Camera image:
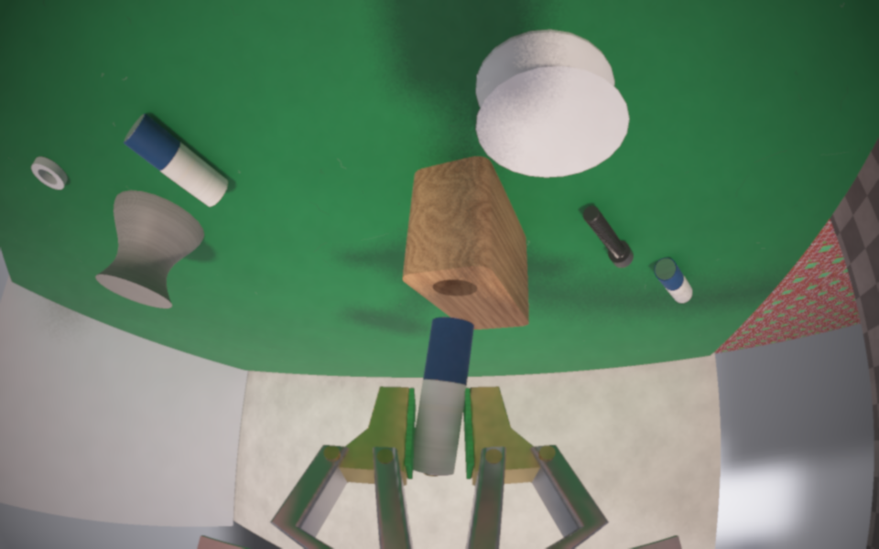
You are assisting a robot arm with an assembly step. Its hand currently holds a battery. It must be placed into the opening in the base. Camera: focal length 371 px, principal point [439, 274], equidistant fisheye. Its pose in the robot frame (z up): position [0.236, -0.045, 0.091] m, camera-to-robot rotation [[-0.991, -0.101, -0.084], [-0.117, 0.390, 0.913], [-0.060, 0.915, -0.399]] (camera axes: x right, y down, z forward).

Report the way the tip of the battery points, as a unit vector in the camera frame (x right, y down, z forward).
[0.14, -0.92, 0.36]
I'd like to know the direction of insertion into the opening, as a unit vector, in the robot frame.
[0.00, 0.00, -1.00]
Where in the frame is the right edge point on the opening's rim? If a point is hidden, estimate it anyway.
[477, 289]
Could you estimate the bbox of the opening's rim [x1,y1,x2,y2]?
[432, 279, 477, 296]
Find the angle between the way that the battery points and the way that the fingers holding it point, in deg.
33°
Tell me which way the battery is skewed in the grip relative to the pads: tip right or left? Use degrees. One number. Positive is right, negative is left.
8
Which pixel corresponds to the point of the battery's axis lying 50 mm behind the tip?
[431, 471]
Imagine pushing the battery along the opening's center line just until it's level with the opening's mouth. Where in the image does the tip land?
[454, 288]
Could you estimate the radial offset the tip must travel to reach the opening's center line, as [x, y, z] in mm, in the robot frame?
[0.0, 0.1, 0.0]
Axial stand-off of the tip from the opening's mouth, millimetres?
12.3 mm
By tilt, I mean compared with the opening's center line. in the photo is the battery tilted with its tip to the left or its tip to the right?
right
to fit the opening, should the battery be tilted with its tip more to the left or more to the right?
left
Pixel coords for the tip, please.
[453, 322]
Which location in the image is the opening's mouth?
[454, 288]
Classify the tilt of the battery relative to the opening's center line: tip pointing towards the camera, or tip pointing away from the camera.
towards
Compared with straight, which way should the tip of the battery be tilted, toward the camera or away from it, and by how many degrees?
Away from the camera, 2°
